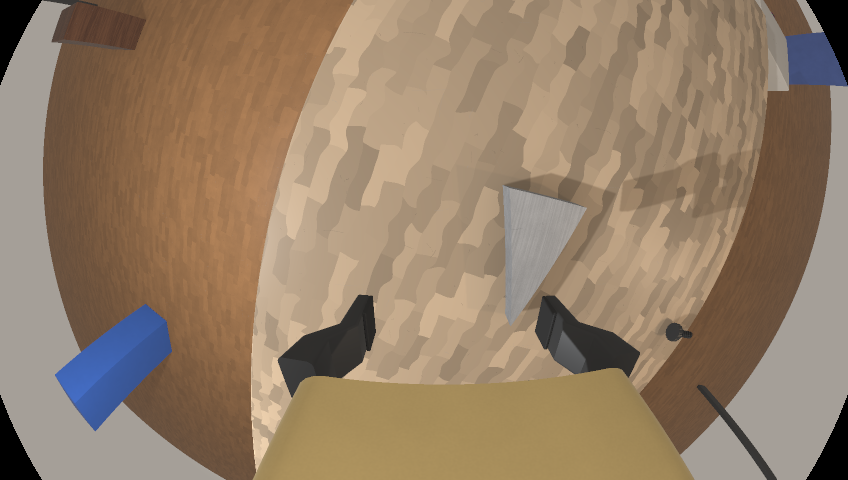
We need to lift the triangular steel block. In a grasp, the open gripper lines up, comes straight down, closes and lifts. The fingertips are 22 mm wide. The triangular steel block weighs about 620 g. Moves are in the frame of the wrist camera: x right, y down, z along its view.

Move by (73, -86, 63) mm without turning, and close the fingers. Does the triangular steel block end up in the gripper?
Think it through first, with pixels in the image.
Open fingertips: (488, 174) and (587, 182)
Their height above the table: 10 mm
Way in: clear.
The fingers overlap it by 11 mm from their tips.
They meet a corner or a slope.
That's too steep for friction to hold.
Answer: No

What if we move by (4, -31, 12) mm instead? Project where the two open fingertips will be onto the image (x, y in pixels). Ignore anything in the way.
(384, 252) and (538, 254)

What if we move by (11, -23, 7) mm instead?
(397, 268) and (554, 269)

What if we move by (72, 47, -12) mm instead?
(514, 400) and (637, 378)

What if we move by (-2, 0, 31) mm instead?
(380, 301) and (516, 302)
